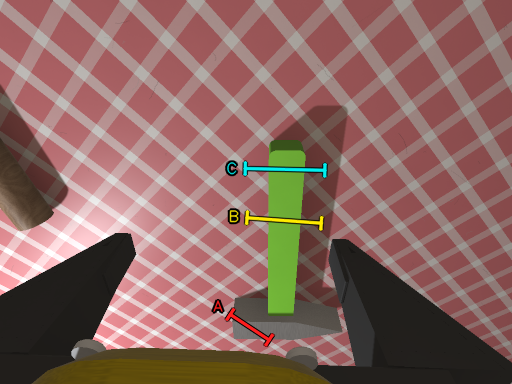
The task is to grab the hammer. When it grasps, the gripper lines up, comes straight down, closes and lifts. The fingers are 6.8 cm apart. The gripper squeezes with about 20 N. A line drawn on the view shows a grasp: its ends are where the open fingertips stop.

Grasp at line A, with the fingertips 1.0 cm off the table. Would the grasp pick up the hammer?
No.
